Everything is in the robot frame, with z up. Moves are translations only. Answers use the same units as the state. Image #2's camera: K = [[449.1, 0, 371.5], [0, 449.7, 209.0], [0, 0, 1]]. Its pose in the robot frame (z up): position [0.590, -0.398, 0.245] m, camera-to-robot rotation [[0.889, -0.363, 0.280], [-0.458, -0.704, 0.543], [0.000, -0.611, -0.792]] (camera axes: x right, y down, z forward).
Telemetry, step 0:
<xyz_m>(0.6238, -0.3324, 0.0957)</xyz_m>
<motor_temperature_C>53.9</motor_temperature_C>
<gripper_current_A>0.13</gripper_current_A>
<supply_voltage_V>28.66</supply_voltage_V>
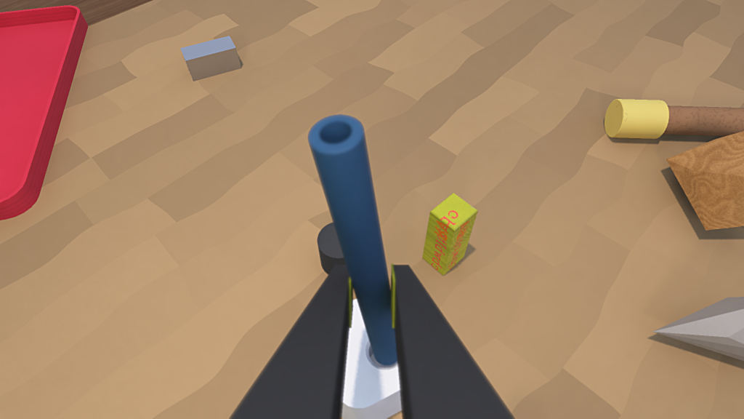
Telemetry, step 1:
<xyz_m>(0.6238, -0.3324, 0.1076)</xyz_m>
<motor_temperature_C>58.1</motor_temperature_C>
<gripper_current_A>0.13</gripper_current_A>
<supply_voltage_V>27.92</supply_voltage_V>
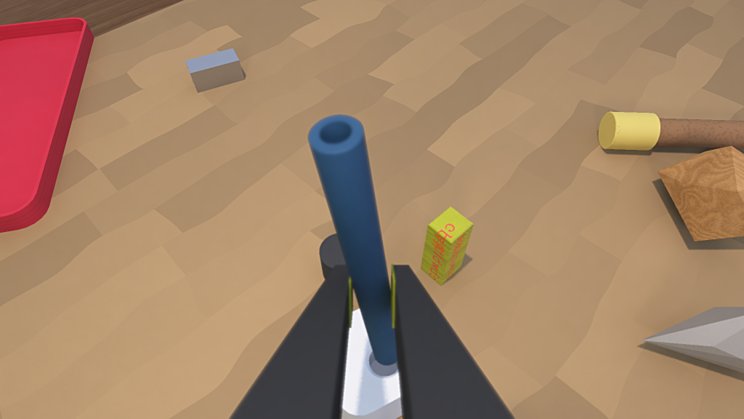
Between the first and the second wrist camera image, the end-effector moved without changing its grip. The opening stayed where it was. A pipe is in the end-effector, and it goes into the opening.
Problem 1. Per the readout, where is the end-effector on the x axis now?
0.6238 m
